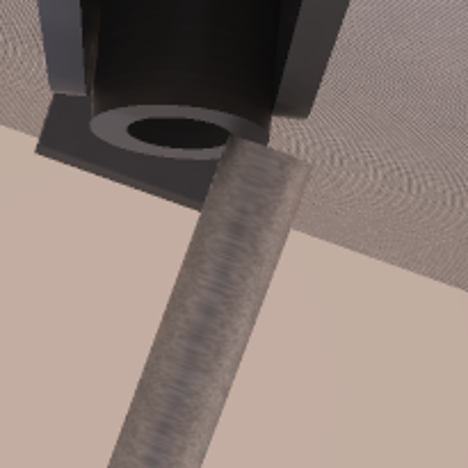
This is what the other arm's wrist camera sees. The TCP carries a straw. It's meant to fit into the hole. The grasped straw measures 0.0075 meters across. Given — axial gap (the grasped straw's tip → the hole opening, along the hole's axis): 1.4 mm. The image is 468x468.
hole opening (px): (179,133)
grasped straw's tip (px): (271,151)
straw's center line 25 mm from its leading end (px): (167,431)
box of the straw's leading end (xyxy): [228, 135, 314, 167]
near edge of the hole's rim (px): (179,117)
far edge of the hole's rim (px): (179,148)
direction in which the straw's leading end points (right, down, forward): [0.34, -0.93, -0.13]
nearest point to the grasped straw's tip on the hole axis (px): (178,150)
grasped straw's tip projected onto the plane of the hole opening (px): (272,134)
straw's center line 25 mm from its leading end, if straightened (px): (246,451)
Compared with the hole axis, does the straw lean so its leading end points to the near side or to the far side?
near side
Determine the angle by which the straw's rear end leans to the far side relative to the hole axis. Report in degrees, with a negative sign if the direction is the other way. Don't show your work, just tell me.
+13
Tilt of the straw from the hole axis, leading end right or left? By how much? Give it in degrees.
right, 16°
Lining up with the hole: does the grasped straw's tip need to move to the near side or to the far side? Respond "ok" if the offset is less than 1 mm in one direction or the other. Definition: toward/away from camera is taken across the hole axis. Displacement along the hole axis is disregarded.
far side
